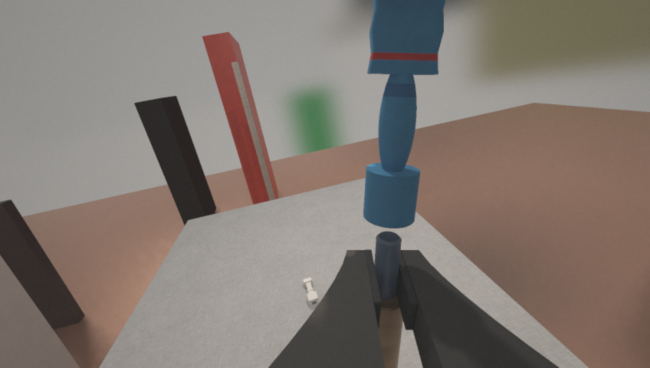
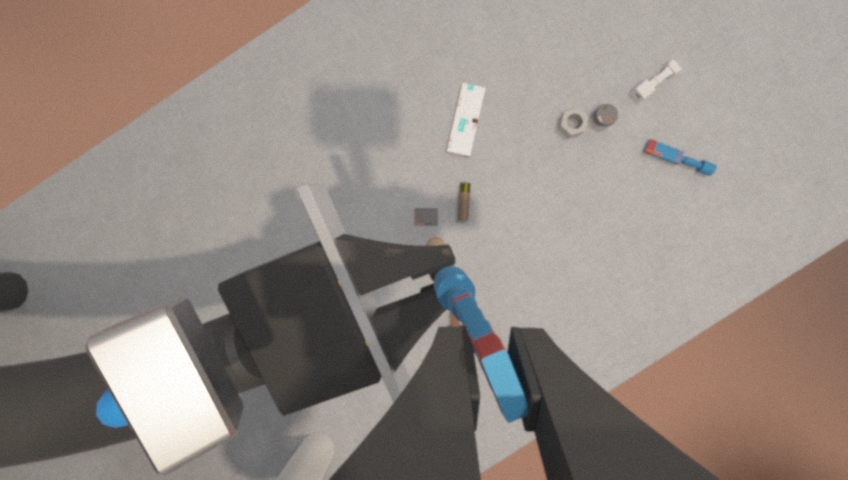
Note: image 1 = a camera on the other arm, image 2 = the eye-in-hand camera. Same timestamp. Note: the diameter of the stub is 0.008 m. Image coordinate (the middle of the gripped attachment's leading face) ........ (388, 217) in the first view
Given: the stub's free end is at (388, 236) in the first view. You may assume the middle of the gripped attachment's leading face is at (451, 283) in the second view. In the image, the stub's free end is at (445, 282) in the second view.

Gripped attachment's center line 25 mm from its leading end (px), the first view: (395, 139)
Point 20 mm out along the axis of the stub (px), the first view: (393, 177)
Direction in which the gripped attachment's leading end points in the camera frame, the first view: [-0.02, 0.95, 0.31]
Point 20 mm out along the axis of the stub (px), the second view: (448, 294)
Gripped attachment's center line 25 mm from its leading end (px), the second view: (460, 299)
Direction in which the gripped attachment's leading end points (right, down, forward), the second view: [-0.09, -0.13, 0.99]
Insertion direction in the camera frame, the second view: [-0.03, -0.13, 0.99]
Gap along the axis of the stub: 0.55 cm
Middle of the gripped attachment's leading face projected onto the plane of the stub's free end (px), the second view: (450, 280)
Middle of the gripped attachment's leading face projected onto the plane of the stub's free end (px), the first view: (387, 232)

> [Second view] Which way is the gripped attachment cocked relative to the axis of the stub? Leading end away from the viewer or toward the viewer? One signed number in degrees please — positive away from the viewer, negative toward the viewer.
-1

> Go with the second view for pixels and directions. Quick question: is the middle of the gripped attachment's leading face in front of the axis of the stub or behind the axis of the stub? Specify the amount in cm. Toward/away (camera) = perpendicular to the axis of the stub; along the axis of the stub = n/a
0.03 cm in front
